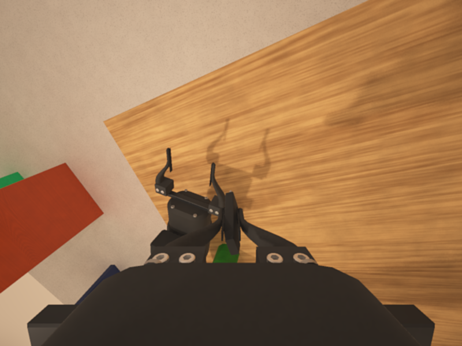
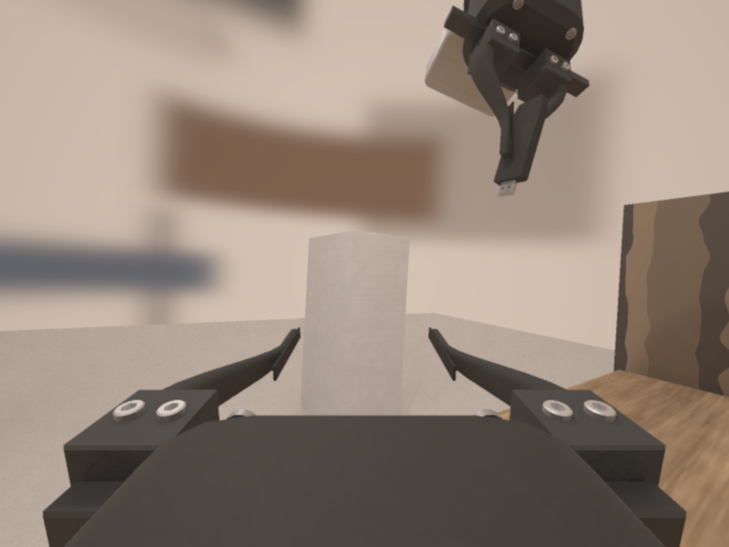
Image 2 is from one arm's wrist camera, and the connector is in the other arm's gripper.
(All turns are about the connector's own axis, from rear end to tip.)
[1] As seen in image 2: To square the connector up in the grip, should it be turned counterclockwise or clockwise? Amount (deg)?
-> counterclockwise, 15 degrees
